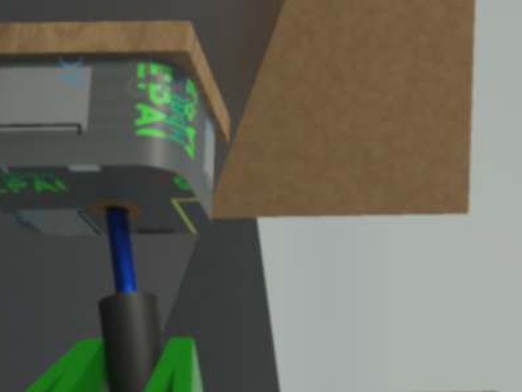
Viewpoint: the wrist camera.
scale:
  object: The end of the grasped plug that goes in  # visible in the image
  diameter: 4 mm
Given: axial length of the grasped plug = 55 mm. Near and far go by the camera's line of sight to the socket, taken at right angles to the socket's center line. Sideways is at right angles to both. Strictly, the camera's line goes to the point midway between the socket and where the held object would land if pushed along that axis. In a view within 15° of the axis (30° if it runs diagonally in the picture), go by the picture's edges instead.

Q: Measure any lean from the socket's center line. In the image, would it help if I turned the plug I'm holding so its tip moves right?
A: Yes
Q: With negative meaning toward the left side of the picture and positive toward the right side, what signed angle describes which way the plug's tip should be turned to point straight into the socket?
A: +10°
